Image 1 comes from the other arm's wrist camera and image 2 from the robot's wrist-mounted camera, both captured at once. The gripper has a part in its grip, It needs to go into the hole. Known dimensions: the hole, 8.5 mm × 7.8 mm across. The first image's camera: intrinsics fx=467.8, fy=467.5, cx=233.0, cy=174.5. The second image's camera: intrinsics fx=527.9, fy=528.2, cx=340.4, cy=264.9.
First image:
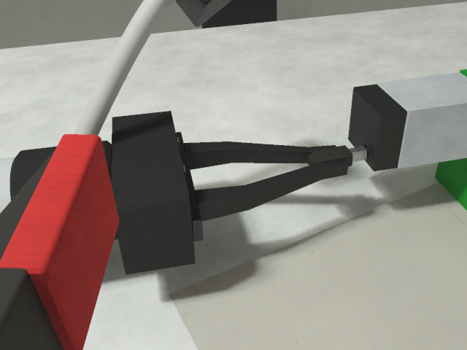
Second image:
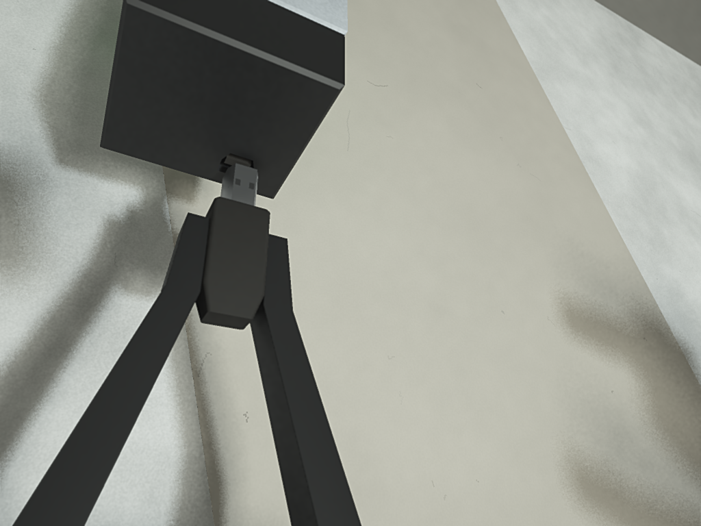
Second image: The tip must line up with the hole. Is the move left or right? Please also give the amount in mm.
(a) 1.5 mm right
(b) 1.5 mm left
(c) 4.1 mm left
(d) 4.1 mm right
b
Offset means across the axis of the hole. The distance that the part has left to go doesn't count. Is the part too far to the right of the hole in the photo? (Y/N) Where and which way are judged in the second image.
Y
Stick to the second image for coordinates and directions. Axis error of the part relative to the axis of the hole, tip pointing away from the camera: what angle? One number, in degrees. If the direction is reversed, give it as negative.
-2
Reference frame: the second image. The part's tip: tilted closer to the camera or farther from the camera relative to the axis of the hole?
closer
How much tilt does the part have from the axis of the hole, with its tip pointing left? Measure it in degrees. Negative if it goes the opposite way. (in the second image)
1
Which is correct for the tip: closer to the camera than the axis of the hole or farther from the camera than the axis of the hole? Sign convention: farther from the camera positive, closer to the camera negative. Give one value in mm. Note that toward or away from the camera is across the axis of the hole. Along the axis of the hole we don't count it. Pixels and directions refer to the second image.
0.4
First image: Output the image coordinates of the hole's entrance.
[366, 150]
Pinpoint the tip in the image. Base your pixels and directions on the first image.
[364, 152]
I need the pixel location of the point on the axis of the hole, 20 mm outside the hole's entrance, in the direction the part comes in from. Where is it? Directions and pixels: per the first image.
[339, 154]
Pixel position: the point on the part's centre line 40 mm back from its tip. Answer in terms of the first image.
[310, 162]
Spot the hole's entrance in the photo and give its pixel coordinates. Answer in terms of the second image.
[237, 166]
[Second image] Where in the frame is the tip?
[242, 173]
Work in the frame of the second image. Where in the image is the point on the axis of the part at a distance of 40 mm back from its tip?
[226, 318]
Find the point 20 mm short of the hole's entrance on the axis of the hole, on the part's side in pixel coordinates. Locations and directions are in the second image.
[228, 230]
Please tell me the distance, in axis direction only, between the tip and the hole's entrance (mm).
1.8 mm
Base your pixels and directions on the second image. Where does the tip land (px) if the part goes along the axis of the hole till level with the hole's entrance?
[242, 168]
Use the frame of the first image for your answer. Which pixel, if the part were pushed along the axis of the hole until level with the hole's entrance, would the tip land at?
[367, 151]
